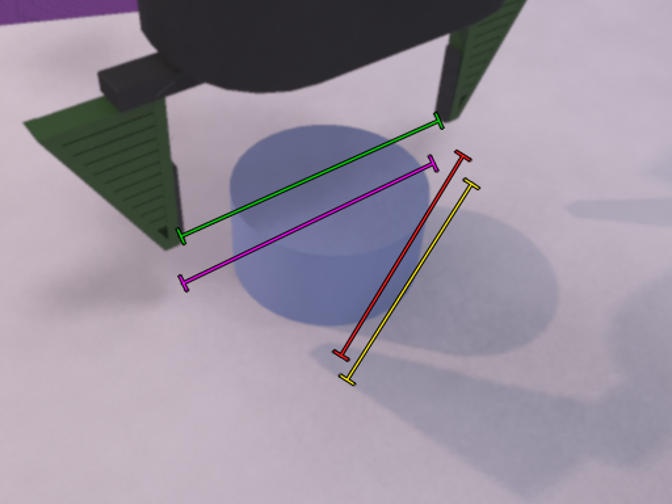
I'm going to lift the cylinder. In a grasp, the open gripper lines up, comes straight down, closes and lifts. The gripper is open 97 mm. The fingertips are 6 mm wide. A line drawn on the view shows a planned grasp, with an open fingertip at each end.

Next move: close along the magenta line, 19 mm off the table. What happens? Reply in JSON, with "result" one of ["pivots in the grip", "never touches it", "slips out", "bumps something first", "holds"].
{"result": "holds"}
